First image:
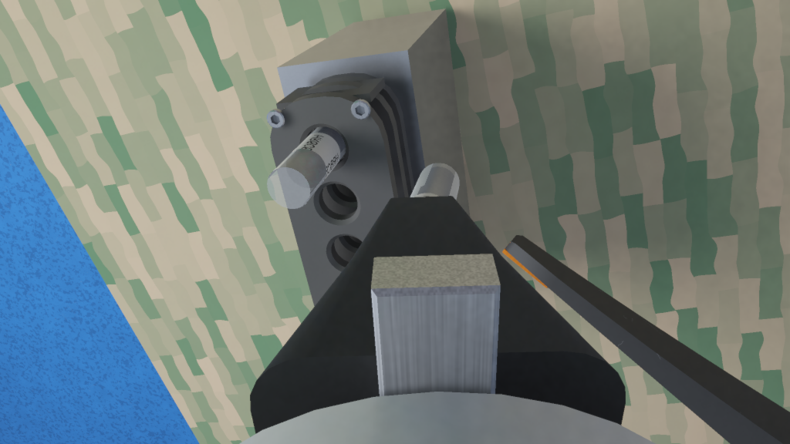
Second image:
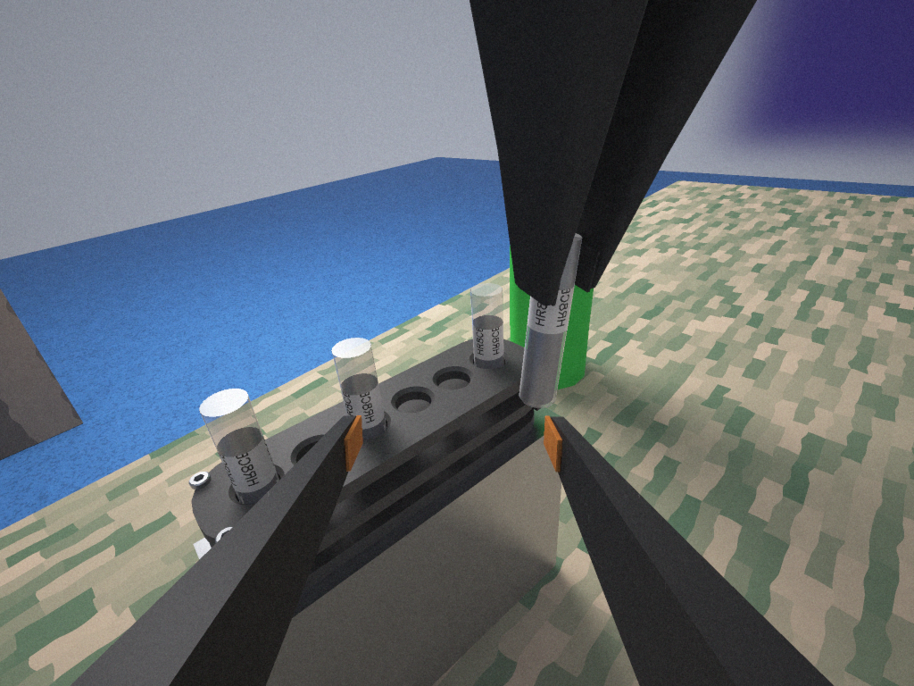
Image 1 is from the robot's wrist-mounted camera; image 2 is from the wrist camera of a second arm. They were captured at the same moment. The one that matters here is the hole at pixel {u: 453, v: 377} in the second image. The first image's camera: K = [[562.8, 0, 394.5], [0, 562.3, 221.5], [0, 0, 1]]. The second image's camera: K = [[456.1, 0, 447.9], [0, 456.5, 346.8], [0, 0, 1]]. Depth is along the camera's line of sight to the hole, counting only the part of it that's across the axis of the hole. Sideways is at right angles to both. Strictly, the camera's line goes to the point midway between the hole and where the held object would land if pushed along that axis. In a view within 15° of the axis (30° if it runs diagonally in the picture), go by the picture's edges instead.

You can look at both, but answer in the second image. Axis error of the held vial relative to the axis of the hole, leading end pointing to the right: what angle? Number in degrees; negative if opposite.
-5

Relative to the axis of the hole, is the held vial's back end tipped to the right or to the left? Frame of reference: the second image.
right

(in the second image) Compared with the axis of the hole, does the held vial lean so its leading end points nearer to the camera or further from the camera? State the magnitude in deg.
nearer, 2°

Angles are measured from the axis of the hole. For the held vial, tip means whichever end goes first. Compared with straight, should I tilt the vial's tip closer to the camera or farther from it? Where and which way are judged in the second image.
Farther from the camera.

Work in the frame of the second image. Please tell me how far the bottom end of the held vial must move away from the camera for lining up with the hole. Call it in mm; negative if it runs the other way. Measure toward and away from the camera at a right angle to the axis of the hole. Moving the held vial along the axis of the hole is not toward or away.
23.1

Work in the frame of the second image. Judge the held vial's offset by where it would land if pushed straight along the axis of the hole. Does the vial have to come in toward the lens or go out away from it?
out
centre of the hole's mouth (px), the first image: (336, 203)
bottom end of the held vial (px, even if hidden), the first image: (439, 181)
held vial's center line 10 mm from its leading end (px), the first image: (436, 191)
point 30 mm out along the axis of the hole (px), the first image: (309, 244)
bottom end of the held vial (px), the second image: (536, 398)
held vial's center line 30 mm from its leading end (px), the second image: (547, 326)
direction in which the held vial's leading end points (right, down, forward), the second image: [-0.02, 0.87, 0.48]
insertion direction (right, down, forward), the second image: [0.07, 0.86, 0.51]
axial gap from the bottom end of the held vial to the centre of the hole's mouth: 5.3 mm
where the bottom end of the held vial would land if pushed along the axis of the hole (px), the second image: (536, 409)
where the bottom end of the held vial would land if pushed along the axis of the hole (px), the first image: (441, 175)
